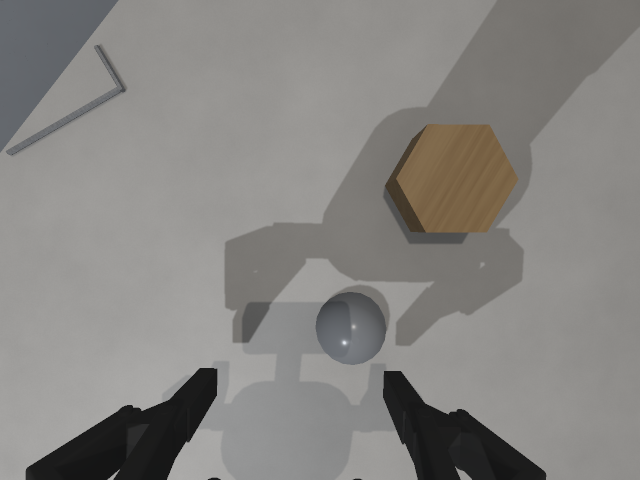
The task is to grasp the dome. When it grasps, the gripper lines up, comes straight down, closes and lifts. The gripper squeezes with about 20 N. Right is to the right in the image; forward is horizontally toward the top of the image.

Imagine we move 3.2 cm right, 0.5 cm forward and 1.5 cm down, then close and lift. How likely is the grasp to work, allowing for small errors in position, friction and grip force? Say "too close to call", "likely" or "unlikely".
too close to call

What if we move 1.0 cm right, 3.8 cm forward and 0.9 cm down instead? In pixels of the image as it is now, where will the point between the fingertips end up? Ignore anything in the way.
[320, 306]

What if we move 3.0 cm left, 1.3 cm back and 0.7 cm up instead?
[239, 418]
